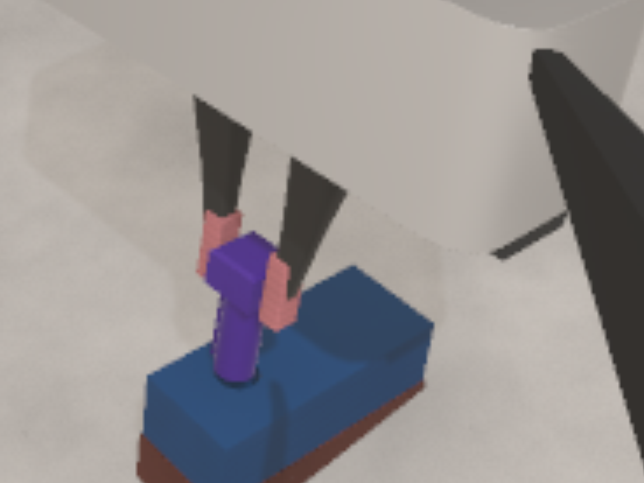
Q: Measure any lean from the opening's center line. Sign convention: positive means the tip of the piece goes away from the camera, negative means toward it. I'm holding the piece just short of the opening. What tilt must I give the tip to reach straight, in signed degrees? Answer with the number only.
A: 3.6
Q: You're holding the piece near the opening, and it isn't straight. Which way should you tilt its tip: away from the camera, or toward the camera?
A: away
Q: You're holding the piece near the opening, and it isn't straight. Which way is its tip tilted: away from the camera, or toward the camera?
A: toward
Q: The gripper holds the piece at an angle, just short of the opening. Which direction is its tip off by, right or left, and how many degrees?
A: Left, 2.5 degrees
